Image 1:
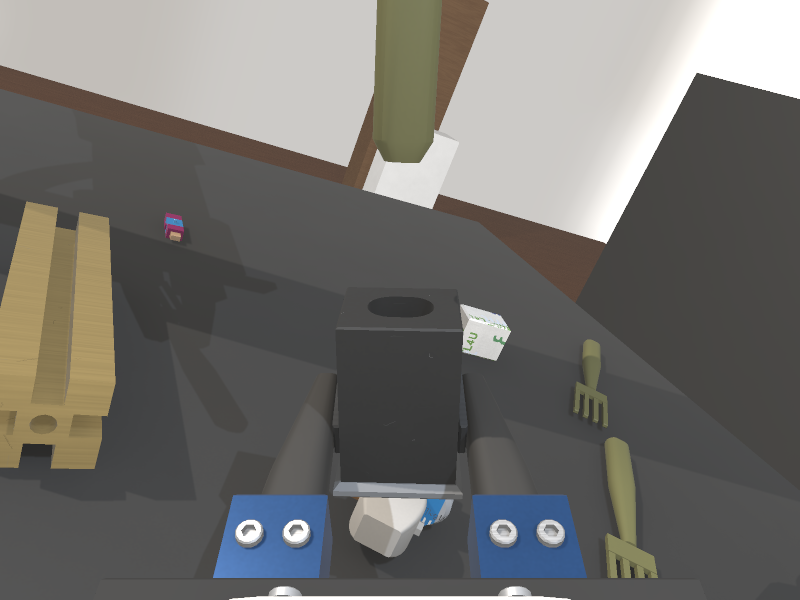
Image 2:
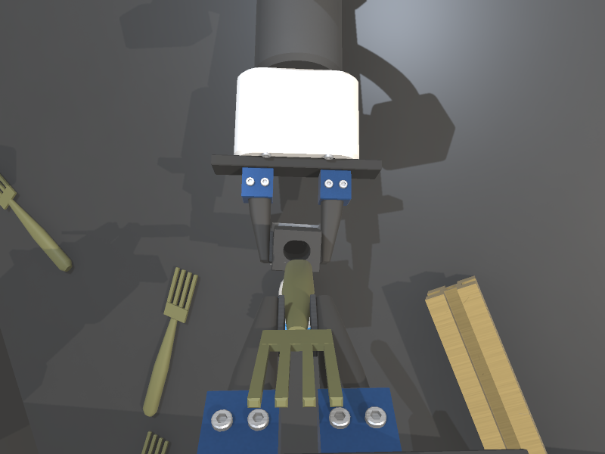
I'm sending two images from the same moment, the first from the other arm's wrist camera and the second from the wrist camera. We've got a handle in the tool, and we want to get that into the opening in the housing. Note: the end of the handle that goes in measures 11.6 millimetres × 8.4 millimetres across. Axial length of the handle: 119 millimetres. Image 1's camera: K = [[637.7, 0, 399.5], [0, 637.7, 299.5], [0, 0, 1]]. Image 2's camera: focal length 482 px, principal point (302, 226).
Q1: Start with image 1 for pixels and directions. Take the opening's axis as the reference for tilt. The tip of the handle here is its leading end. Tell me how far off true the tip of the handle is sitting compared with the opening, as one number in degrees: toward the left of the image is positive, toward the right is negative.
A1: 2°
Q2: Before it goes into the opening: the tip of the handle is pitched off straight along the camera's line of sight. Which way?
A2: Toward the lens
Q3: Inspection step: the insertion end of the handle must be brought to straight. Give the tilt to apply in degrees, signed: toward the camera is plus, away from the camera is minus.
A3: -5°
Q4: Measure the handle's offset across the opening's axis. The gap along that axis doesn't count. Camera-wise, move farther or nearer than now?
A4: Nearer
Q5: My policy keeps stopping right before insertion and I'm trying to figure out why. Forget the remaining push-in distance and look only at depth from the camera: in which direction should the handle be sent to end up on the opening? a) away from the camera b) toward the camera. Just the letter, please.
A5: b
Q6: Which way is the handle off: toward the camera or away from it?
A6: Away from the camera, 4.5 mm.
